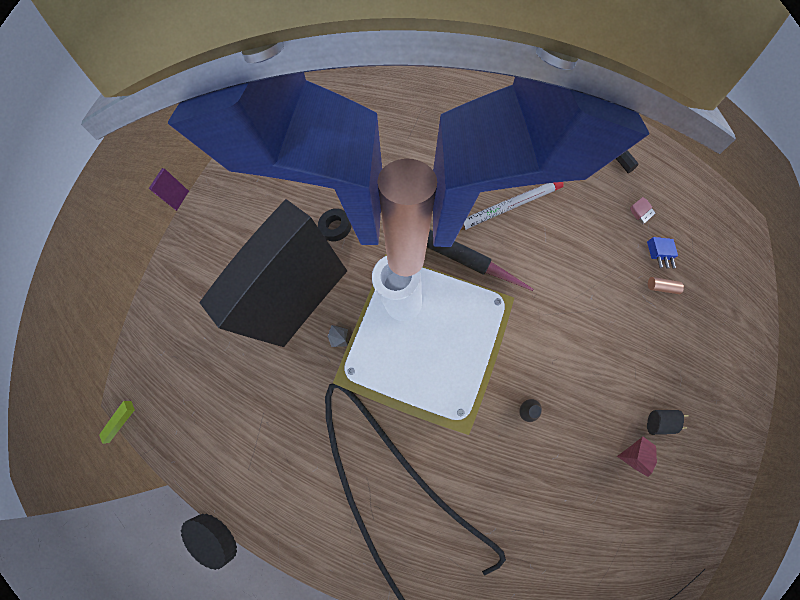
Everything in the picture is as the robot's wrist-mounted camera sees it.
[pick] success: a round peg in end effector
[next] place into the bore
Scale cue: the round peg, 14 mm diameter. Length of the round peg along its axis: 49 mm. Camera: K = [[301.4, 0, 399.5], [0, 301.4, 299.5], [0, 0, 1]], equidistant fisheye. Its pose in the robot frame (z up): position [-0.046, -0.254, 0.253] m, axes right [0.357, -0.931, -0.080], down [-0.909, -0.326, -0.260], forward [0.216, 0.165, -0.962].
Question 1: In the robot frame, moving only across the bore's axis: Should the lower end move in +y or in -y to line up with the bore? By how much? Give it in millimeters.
+y, 6 mm
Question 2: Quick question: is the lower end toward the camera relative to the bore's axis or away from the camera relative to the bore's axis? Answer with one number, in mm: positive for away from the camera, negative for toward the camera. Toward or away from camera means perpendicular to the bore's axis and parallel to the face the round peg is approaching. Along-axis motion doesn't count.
-2
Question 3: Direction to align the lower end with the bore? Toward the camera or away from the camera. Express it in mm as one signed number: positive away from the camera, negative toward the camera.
2
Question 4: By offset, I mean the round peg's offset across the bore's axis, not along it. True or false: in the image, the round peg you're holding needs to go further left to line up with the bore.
True
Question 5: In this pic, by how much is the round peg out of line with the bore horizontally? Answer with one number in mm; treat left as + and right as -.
-5 mm
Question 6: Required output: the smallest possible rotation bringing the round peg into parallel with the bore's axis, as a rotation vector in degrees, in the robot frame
[-4, -1, 0]
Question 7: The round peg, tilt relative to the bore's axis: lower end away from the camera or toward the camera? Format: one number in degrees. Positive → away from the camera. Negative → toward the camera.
1
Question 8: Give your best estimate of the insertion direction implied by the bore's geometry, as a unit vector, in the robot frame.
[0.00, 0.00, -1.00]
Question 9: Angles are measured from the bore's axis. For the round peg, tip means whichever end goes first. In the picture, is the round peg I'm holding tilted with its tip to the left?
Yes
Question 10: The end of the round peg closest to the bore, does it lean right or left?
It leans left.
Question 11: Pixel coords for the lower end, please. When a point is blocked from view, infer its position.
(405, 259)
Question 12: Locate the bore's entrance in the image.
(396, 275)
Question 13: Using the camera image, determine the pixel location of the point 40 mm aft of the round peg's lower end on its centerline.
(407, 200)
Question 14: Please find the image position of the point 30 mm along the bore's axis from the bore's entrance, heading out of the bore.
(388, 247)
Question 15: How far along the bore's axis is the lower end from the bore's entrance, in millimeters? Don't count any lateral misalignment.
21 mm
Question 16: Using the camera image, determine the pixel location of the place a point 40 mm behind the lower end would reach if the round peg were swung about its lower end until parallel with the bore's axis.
(396, 199)
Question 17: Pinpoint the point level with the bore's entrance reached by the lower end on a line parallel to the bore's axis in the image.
(408, 277)
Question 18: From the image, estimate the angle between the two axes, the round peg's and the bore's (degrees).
4°
